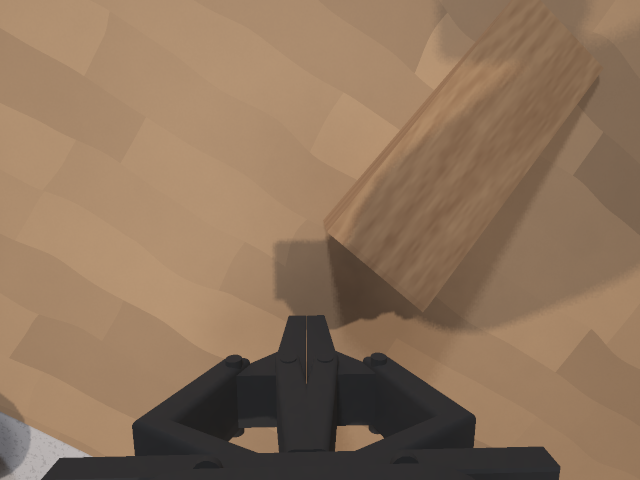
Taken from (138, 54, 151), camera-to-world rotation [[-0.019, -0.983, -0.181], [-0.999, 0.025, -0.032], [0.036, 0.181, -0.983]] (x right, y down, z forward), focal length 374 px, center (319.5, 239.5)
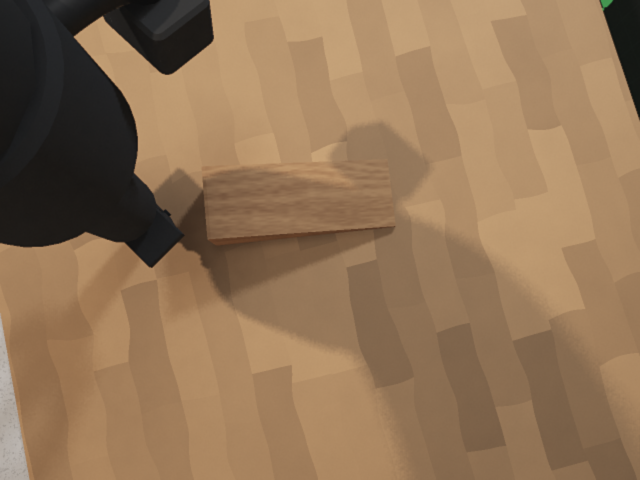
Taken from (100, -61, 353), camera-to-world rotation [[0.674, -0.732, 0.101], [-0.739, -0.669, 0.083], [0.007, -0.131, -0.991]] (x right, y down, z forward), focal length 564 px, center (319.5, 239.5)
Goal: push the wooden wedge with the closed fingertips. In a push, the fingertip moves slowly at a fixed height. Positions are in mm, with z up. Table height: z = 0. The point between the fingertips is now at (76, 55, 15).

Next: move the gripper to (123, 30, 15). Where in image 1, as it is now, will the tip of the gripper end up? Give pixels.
(371, 213)

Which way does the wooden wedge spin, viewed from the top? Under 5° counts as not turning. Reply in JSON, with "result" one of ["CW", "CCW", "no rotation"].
{"result": "CW"}
